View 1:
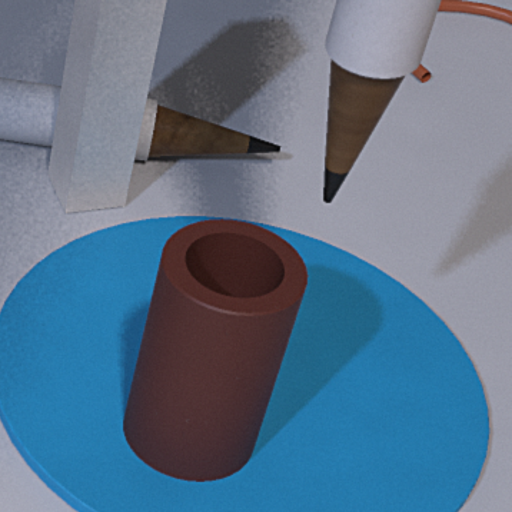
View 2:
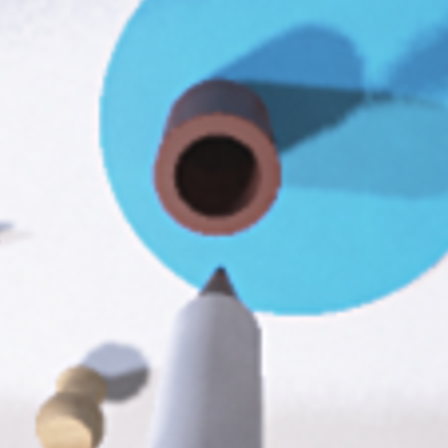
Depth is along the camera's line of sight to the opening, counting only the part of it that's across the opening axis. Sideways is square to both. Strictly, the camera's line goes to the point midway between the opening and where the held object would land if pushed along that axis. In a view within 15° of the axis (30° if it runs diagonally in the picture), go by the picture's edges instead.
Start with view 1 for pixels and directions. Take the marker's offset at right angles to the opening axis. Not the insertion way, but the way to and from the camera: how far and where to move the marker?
3.1 mm farther from the camera
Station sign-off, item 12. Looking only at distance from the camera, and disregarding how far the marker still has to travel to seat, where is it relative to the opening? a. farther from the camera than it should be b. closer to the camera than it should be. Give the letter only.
b
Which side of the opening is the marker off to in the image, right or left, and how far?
Right, 13.1 mm
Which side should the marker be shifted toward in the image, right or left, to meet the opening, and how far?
Left, 13.1 mm
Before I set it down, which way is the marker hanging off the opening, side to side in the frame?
Right
